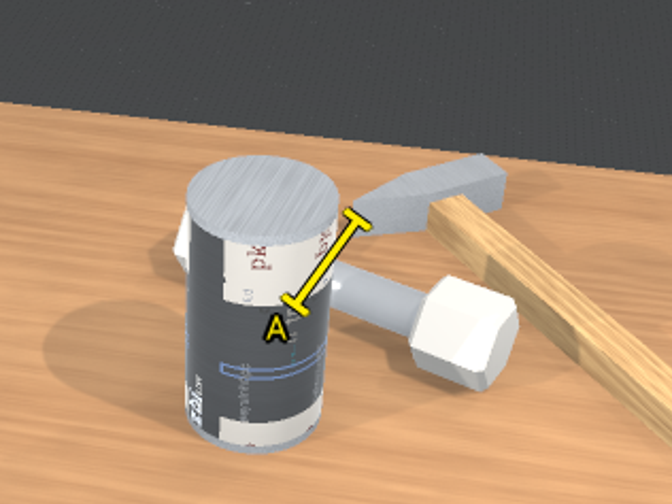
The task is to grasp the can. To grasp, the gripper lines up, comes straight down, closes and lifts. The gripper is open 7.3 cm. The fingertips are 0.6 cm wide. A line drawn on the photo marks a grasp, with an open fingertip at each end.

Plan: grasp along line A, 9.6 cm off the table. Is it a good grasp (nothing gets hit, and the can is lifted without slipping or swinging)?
No.
